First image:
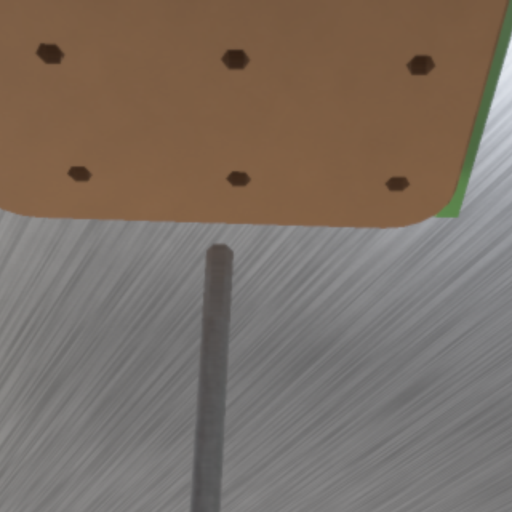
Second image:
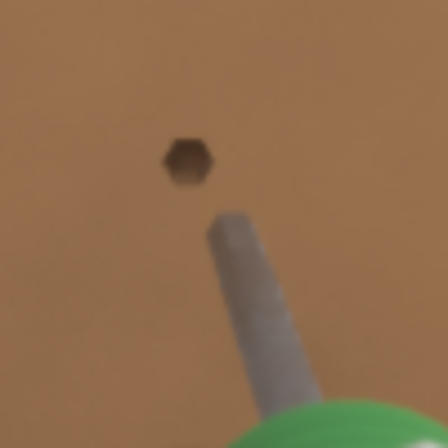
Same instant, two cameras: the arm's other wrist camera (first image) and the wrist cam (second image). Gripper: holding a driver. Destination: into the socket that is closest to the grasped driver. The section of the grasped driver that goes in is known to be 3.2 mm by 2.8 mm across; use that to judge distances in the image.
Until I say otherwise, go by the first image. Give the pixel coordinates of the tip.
(220, 250)
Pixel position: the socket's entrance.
(235, 59)
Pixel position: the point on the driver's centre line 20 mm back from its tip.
(211, 402)
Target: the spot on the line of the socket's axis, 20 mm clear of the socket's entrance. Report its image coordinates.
(228, 188)
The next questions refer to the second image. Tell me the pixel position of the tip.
(231, 233)
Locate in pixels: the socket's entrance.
(188, 162)
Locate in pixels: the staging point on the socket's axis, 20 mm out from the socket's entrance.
(210, 233)
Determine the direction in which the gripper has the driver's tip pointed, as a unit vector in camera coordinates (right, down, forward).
[0.00, -0.15, 0.99]
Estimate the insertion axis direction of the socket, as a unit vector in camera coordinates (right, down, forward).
[0.00, -0.15, 0.99]
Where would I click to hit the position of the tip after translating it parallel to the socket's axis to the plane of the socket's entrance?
(198, 135)
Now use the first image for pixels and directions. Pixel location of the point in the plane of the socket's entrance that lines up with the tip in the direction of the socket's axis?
(230, 70)
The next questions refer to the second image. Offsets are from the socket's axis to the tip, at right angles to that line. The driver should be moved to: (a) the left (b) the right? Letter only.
a
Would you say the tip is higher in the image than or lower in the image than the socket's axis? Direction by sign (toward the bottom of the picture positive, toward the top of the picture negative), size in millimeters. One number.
-2
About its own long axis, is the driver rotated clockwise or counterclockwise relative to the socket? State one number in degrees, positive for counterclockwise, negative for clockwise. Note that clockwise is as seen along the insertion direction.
1
